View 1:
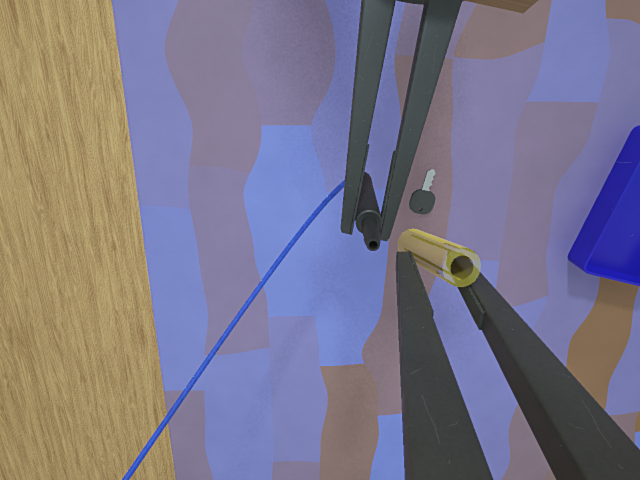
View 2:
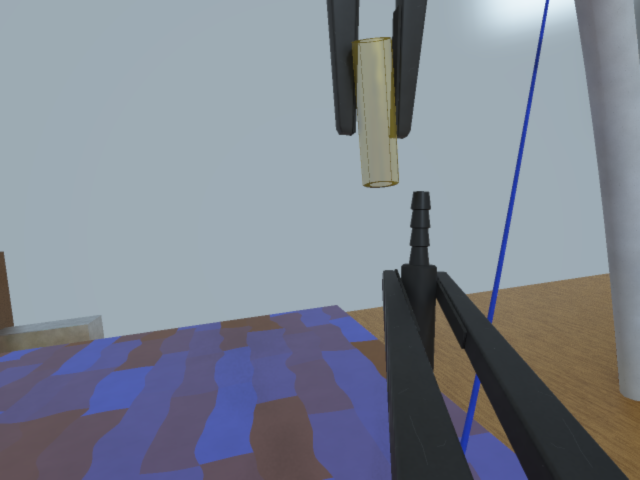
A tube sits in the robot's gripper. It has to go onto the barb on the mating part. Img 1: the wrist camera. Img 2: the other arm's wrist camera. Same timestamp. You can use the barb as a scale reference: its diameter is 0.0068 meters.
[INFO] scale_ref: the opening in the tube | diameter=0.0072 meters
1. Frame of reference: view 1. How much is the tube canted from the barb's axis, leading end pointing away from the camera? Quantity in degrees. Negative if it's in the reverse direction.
10
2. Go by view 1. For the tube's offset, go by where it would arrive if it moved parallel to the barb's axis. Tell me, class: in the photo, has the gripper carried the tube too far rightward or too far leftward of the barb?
It has carried it too far rightward.
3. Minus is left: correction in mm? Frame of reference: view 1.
-14 mm
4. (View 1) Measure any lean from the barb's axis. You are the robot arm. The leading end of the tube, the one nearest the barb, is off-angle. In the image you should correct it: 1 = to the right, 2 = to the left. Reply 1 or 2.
1
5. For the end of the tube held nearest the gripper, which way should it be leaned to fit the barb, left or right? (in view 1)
left
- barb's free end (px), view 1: [373, 244]
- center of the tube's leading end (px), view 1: [411, 243]
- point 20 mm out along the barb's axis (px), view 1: [377, 267]
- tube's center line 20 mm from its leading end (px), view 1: [431, 253]
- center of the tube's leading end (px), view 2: [380, 184]
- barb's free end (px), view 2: [421, 191]
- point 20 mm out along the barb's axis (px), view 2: [423, 131]
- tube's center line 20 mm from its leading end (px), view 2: [376, 121]
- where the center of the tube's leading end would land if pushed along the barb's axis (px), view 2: [380, 189]
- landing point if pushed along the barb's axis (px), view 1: [411, 242]
